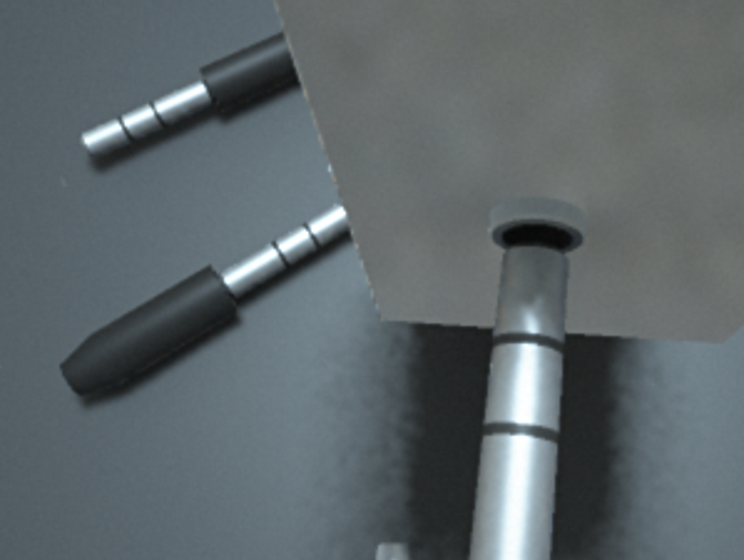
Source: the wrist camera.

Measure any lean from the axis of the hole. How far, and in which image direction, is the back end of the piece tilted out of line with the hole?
2° to the left

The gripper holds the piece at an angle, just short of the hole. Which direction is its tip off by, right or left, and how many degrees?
Right, 2 degrees

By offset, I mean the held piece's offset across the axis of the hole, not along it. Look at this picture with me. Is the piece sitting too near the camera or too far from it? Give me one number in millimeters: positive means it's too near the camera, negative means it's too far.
-2.4 mm

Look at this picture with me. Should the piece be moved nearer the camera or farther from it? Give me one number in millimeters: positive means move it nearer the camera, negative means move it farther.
+2.4 mm
